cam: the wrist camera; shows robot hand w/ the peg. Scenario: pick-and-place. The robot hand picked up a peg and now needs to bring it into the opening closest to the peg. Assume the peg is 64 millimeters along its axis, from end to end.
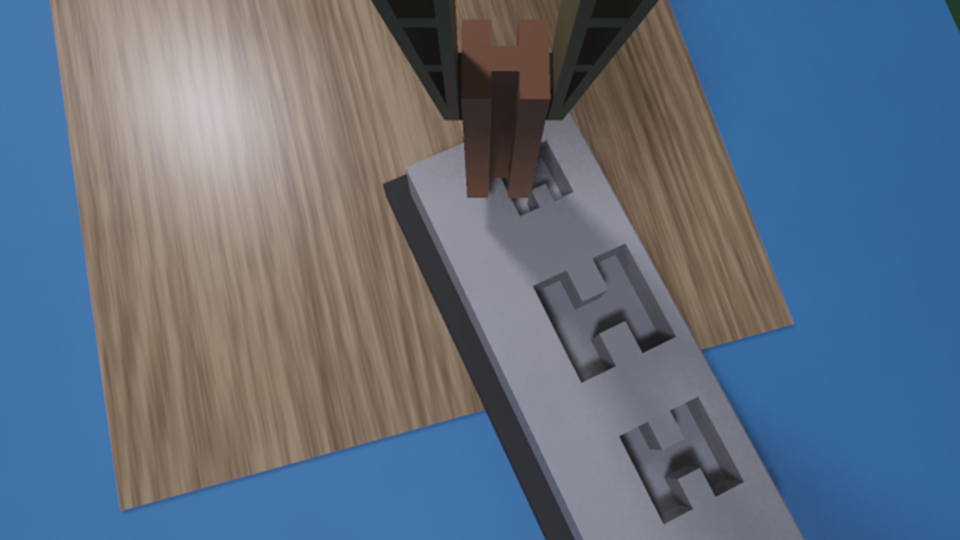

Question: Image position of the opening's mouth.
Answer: (533, 177)

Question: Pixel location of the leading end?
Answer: (497, 168)

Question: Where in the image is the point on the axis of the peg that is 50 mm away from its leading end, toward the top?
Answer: (503, 89)

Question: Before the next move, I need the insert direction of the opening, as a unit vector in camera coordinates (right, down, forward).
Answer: [-0.03, 0.25, 0.97]

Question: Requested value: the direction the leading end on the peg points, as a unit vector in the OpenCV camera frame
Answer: [0.00, 0.23, 0.97]

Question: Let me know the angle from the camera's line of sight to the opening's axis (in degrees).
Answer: 23.0 degrees

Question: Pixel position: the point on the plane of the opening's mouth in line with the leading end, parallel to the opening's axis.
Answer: (495, 182)

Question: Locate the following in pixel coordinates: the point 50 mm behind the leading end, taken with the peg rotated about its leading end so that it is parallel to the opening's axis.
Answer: (509, 85)

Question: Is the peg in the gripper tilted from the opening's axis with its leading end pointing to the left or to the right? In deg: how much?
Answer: Right, 1.5 degrees

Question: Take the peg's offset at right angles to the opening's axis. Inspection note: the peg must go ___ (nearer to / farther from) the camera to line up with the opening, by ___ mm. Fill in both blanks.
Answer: Farther from, 4.4 mm

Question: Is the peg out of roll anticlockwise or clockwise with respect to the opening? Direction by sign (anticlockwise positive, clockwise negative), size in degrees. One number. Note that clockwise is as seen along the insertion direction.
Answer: -25.3

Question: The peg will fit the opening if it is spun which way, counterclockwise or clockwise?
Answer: counterclockwise

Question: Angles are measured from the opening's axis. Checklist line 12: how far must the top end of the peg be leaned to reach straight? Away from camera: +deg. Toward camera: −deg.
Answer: 1.6°

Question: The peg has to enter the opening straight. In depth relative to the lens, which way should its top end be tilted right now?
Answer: Away from the lens
